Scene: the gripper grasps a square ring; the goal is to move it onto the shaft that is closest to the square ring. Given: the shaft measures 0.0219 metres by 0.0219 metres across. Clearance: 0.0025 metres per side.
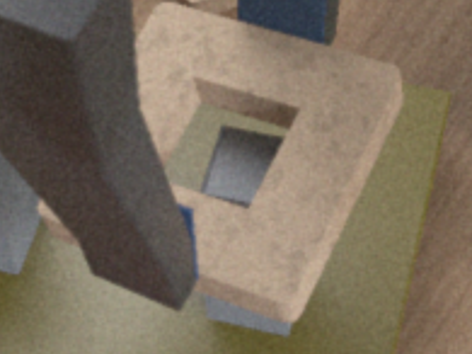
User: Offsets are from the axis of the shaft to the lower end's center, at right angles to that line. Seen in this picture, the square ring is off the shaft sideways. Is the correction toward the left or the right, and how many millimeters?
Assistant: Toward the right, 6 mm

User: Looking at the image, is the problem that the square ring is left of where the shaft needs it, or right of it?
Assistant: It's left of it.

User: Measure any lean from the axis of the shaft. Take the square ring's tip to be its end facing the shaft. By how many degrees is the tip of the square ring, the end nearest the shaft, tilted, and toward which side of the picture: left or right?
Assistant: 8.0° to the right

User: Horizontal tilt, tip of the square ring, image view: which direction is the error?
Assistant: Right

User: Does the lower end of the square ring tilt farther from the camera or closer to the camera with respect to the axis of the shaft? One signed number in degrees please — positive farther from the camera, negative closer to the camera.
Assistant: 1.4

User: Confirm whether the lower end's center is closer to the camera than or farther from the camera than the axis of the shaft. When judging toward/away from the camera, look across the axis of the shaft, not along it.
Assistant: closer

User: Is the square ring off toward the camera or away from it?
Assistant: toward

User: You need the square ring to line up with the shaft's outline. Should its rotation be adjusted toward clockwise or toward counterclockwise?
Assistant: It should be adjusted toward counterclockwise.

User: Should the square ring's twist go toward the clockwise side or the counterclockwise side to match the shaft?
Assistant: counterclockwise
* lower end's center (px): x=227, y=165
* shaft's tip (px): x=255, y=167
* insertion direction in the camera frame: [0.05, 0.53, 0.85]
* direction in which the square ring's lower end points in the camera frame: [0.19, 0.50, 0.85]
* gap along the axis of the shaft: 6 mm
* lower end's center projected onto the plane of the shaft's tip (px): x=228, y=180
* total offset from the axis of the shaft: 7 mm
